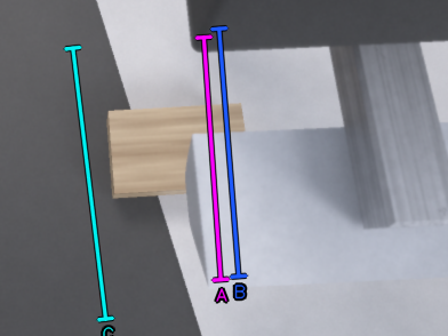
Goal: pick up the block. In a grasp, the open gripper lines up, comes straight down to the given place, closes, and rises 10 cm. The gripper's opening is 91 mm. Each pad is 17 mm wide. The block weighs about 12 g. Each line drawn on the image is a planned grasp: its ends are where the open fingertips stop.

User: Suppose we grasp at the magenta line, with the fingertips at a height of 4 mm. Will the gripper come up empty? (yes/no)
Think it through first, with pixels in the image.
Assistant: Open fingertips: (203, 37) and (220, 279)
Way in: clear.
The fingers overlap it by 10 mm from their tips.
Width at the pads: 30 mm
Once gripped, the pads press on it head-on.
Weight: about 12 g
Center of mass: (175, 151), 14 mm horizontally from the middle of where it's gripped
The pads can hold that.
Answer: no
